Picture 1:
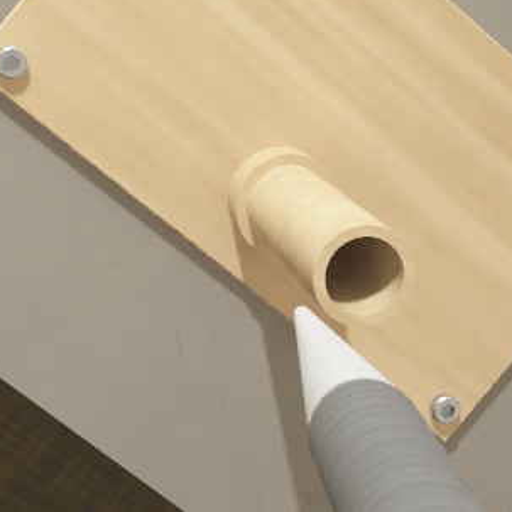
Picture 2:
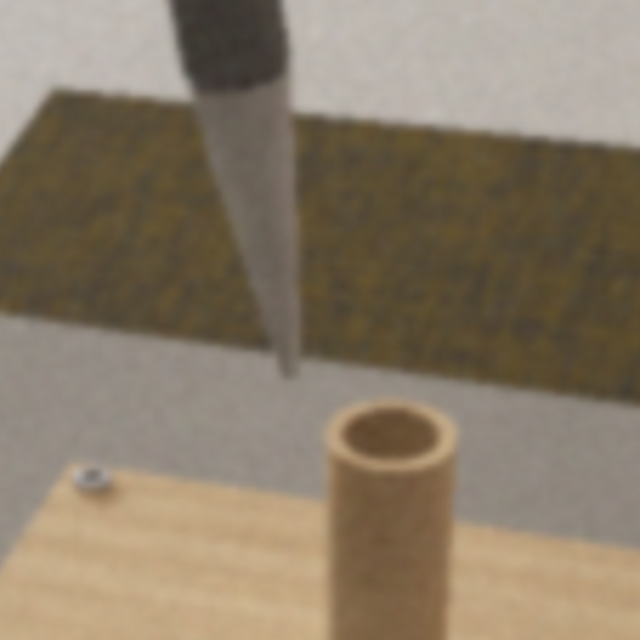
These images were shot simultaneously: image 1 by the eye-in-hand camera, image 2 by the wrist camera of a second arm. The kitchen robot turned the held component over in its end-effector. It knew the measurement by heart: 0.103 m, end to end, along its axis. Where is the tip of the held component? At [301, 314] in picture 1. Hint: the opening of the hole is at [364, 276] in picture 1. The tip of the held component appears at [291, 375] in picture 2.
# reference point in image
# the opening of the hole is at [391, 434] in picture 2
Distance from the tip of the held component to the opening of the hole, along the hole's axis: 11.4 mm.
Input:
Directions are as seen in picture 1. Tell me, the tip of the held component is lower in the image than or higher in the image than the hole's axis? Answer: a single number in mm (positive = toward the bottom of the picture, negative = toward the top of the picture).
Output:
0.8
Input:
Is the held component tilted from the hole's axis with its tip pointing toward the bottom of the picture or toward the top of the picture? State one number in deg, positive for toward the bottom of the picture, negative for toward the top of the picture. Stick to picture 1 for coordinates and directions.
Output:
3
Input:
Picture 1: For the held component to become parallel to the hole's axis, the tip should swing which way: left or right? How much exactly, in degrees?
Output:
8° left
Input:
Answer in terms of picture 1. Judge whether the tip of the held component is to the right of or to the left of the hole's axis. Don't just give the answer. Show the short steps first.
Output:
Tip at [301, 314], hole at [364, 276]
Gap along the axis ≈ 11.4 mm
Pushed straight in, it lands at [277, 285]
Its miss has a component of 87.0 px left
Scale that way ≈ 6.62 px/mm
Offset = 87.0 / 6.62 = 13.1 mm
So: Left
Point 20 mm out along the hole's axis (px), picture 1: [422, 329]
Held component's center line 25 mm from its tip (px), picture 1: [340, 387]
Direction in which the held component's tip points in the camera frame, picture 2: [0.16, 0.72, 0.67]
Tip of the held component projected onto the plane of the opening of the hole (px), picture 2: [291, 461]
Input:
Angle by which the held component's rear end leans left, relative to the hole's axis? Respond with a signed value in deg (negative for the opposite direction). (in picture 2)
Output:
9
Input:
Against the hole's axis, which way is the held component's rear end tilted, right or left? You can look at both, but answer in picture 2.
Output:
Left
